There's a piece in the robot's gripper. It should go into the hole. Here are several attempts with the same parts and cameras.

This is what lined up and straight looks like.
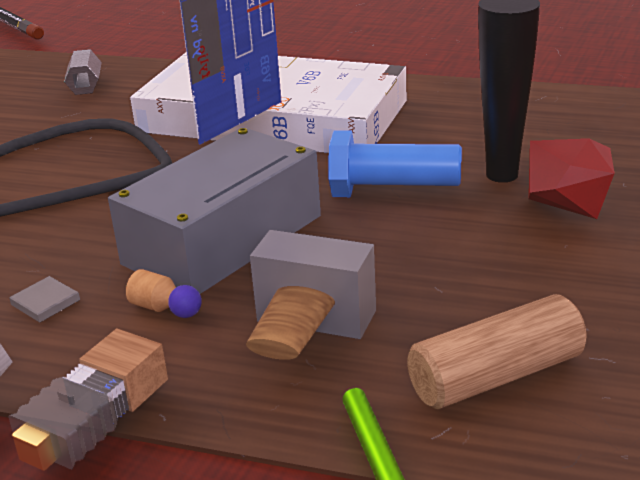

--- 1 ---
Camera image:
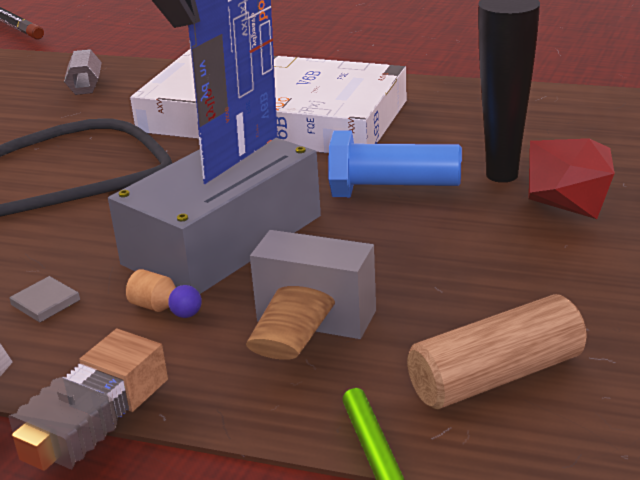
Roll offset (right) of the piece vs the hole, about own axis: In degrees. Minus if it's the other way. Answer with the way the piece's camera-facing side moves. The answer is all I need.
5

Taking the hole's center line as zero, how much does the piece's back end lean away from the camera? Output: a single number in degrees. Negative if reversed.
-2

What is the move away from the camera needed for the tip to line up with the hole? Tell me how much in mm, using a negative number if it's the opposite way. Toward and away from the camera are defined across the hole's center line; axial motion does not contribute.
2.9

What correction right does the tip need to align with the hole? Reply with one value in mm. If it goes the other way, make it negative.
1.6

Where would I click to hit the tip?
(242, 159)

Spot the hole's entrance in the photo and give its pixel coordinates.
(247, 178)

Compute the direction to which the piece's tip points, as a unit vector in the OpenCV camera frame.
[0.02, 0.84, 0.55]

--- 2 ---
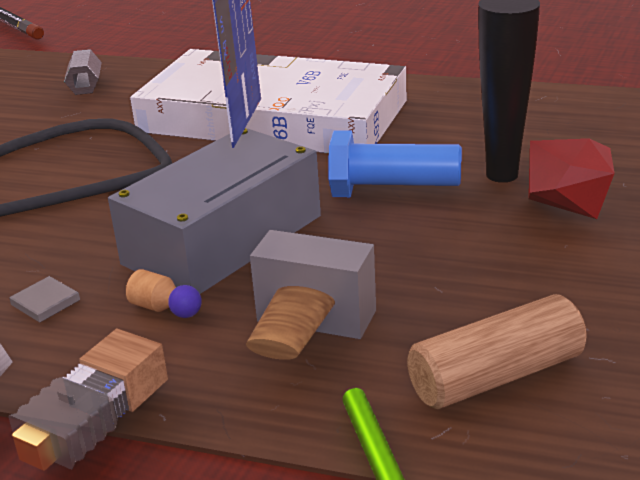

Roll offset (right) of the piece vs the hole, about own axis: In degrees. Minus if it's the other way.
30

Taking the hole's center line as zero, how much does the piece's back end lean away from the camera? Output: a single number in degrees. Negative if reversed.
1

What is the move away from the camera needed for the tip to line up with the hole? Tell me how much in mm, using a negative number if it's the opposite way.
0.0

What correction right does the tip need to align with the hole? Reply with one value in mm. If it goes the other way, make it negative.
-2.6

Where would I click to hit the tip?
(247, 122)

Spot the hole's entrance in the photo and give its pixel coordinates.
(247, 178)

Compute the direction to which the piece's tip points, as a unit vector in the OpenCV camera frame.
[0.08, 0.86, 0.50]

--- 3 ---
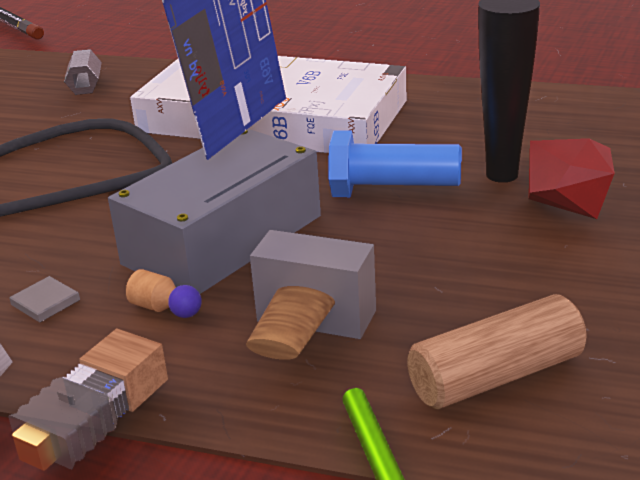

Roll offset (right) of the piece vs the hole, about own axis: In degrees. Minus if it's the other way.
0

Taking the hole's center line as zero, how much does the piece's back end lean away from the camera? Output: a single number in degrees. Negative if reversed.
-8

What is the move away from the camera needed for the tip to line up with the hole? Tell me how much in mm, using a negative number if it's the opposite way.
3.8

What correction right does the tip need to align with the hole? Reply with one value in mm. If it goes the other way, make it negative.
-2.5

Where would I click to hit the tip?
(247, 128)

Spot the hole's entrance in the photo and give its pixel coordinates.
(247, 178)

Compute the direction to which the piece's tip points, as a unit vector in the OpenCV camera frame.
[0.16, 0.76, 0.63]

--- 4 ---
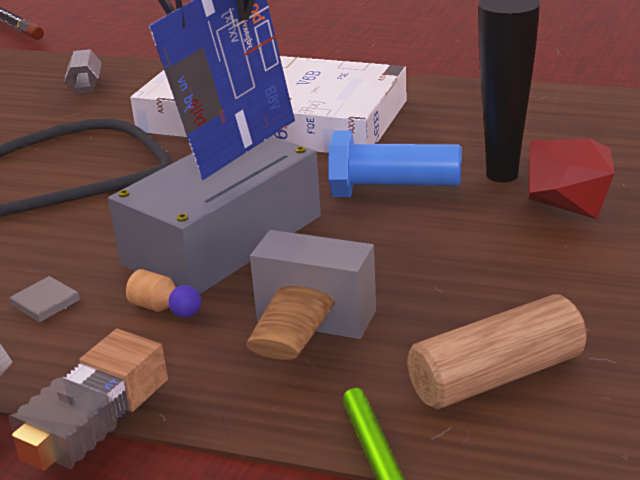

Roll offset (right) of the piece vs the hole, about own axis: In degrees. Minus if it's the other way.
-13

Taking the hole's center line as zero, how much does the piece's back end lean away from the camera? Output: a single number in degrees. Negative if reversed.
-15

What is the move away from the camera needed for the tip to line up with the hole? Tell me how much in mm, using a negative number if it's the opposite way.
-2.2

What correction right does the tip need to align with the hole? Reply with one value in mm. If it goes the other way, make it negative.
-2.2

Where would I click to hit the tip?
(249, 150)

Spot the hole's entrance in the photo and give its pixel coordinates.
(247, 178)

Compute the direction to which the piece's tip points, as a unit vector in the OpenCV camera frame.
[0.16, 0.67, 0.73]

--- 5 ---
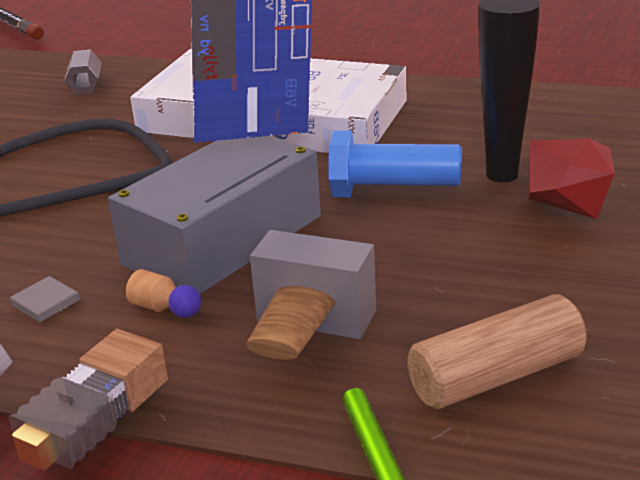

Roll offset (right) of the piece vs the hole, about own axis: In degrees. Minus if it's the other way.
-30

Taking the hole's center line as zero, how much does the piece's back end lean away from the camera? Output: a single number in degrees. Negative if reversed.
6

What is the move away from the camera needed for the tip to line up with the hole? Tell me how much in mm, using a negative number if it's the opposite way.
4.4

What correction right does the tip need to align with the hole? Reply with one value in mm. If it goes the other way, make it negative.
-3.9

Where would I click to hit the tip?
(251, 137)

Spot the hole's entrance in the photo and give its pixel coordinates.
(247, 178)

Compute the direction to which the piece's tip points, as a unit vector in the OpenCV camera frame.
[-0.03, 0.91, 0.42]

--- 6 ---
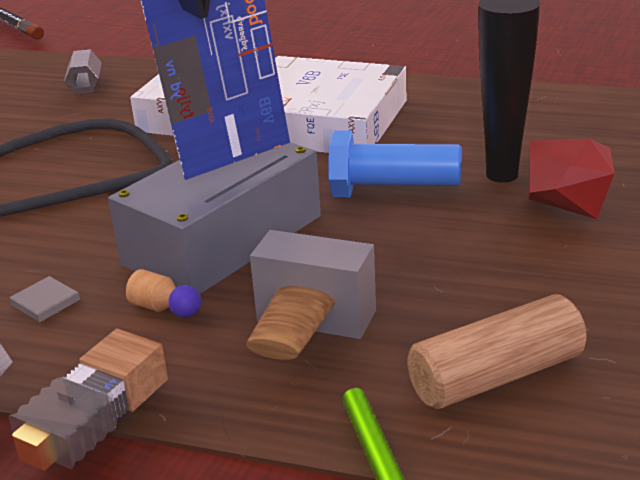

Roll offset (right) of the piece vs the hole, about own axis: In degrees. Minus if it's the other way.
-23

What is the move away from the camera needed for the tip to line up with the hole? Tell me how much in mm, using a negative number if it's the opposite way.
-0.8

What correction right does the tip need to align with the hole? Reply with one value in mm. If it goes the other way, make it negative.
3.4

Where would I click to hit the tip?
(238, 160)

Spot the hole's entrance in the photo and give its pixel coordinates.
(247, 178)

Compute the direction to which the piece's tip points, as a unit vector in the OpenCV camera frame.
[0.15, 0.84, 0.52]
